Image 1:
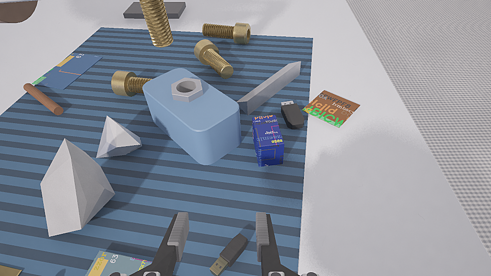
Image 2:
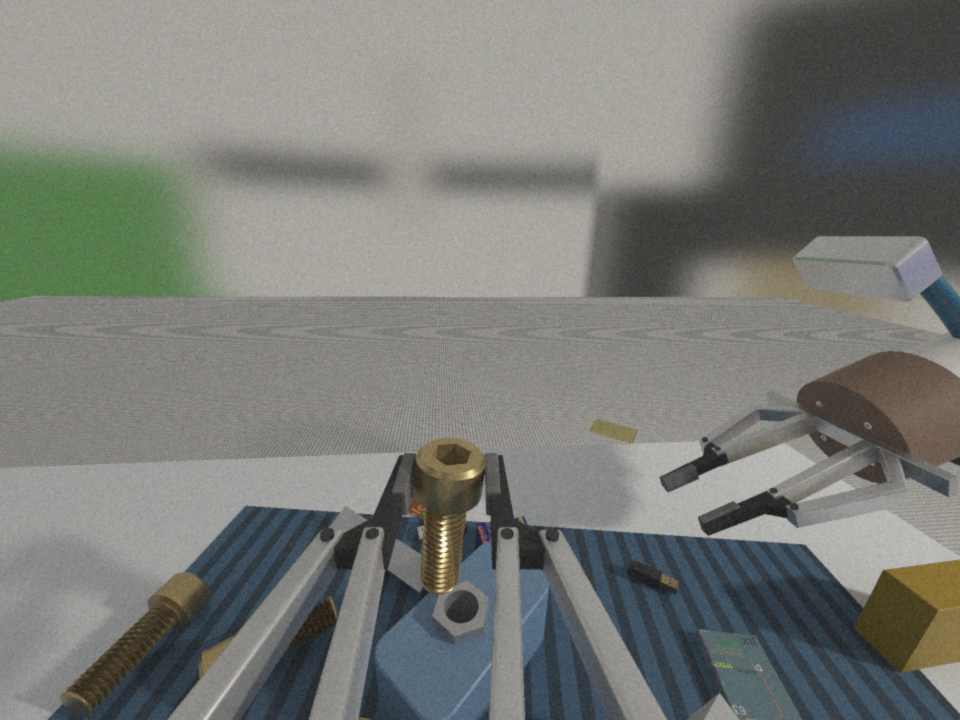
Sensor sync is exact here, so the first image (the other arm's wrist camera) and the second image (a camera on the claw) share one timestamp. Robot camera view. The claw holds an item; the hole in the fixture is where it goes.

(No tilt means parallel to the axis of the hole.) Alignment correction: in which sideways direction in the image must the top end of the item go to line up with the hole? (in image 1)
Right
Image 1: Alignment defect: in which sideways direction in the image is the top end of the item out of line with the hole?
Left
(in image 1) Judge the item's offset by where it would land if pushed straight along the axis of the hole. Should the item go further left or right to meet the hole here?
right
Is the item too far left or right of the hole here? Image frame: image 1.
left
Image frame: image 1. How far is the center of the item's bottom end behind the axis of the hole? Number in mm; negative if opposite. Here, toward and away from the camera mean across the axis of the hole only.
16.3
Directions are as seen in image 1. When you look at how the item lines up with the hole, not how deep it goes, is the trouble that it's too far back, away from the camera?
Yes
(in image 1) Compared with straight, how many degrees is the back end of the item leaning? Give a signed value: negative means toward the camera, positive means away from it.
-5°
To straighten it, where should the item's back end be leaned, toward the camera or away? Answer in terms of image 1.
It should be leaned away from the camera.
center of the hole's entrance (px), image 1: [186, 86]
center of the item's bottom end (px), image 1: [163, 42]
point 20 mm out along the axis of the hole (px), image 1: [182, 69]
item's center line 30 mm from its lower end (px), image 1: [154, 11]
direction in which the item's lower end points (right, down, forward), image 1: [0.04, 0.64, 0.77]
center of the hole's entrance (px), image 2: [461, 606]
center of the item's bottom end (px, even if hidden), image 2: [439, 577]
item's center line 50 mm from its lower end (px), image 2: [447, 496]
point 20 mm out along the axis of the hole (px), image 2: [461, 580]
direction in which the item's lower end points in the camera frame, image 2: [-0.11, 0.93, 0.34]
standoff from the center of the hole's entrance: 42.6 mm
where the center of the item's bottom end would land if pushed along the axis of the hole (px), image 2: [440, 636]
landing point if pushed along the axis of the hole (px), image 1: [172, 80]
